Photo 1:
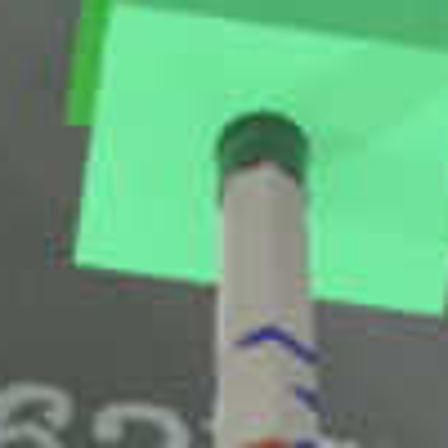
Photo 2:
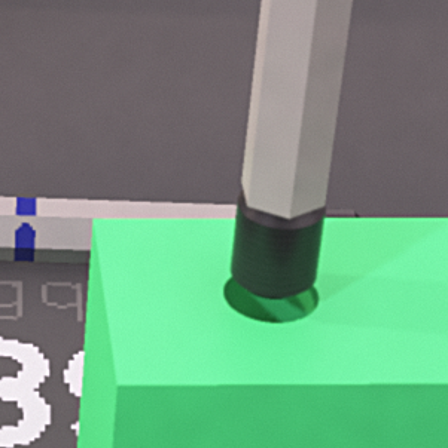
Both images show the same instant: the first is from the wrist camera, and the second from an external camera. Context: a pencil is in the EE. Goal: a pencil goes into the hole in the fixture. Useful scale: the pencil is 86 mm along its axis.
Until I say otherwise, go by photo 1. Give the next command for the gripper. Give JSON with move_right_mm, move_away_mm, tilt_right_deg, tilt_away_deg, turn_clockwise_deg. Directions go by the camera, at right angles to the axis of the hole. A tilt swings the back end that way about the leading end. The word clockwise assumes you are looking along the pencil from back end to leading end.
{"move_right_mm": 0.0, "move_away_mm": 0.1, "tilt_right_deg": 0, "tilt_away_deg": 0, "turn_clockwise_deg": 0}
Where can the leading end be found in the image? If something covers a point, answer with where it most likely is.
(262, 160)
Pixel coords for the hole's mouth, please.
(262, 155)
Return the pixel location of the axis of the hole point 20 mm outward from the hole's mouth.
(264, 262)
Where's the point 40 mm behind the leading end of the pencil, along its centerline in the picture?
(265, 400)
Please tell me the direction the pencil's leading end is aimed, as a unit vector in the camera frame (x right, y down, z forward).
[0.00, -0.38, 0.93]
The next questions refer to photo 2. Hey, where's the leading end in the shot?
(272, 281)
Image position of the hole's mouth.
(271, 294)
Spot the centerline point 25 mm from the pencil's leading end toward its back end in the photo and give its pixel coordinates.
(305, 13)
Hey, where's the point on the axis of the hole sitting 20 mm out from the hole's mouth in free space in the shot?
(297, 85)
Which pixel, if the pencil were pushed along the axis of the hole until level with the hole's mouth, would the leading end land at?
(270, 293)
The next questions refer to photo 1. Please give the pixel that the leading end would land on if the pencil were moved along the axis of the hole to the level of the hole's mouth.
(262, 154)
